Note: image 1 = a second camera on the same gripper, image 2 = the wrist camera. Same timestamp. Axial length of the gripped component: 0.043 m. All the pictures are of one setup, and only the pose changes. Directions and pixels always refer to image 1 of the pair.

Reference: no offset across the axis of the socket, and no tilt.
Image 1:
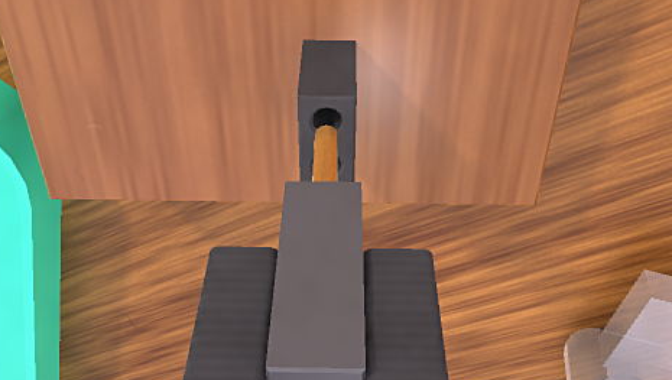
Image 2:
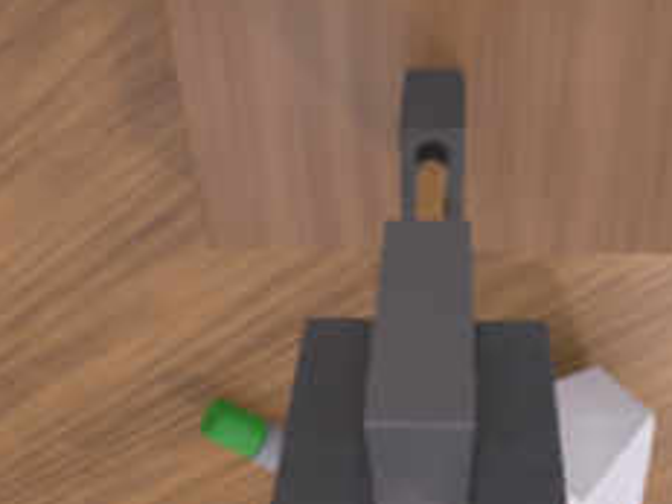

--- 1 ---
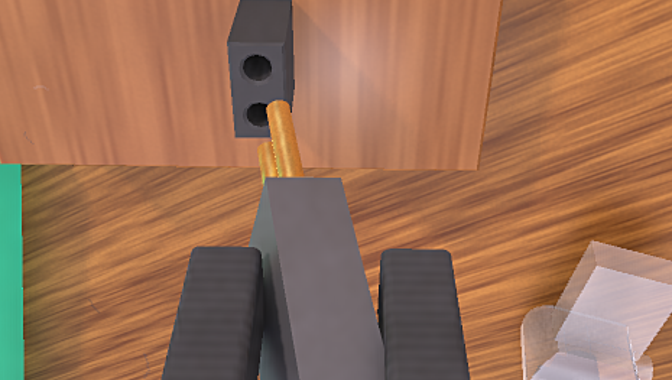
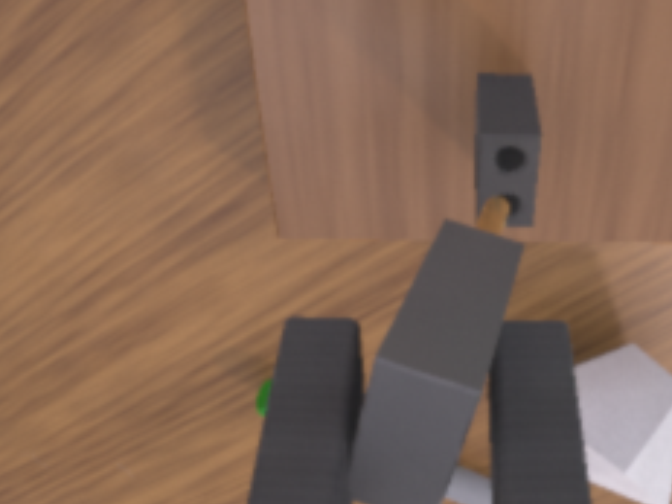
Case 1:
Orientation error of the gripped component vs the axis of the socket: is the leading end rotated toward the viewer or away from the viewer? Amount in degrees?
Toward, 12°
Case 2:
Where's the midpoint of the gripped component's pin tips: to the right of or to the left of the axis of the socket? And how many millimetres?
Right, 3 mm
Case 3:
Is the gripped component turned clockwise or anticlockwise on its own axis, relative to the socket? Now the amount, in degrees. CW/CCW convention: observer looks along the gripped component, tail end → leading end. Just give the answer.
Clockwise, 12°
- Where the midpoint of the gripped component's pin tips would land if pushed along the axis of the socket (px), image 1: (278, 92)

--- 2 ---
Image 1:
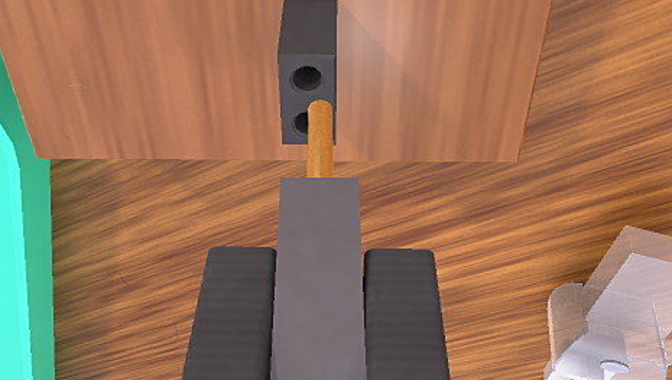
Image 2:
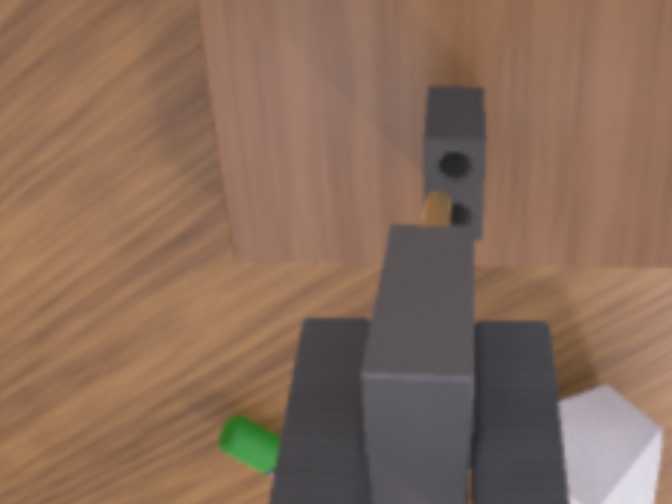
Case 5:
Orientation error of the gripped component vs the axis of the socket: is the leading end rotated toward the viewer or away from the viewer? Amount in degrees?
Toward, 8°
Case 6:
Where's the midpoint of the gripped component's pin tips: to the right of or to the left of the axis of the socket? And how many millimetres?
Right, 2 mm
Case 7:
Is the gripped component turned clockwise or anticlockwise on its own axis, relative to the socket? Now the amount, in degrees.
0°
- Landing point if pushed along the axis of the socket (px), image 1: (321, 97)

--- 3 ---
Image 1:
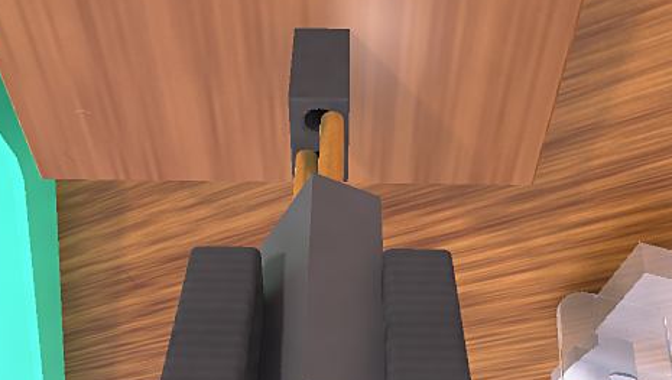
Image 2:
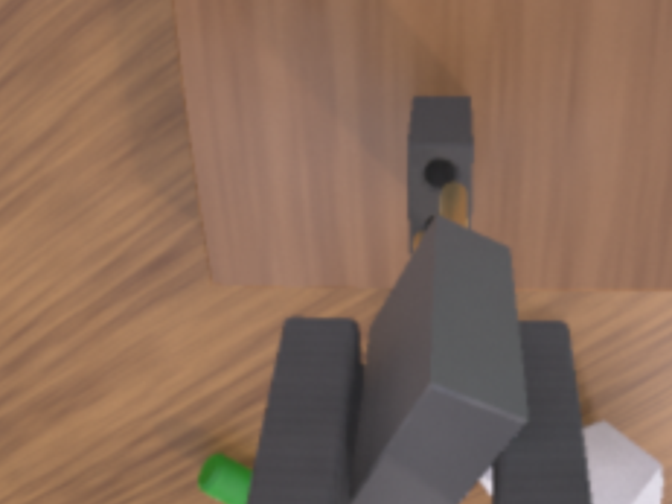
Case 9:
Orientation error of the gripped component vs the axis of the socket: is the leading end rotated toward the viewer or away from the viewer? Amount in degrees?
0°
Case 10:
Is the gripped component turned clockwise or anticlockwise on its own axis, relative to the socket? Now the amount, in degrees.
Clockwise, 27°
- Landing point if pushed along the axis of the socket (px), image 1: (319, 135)
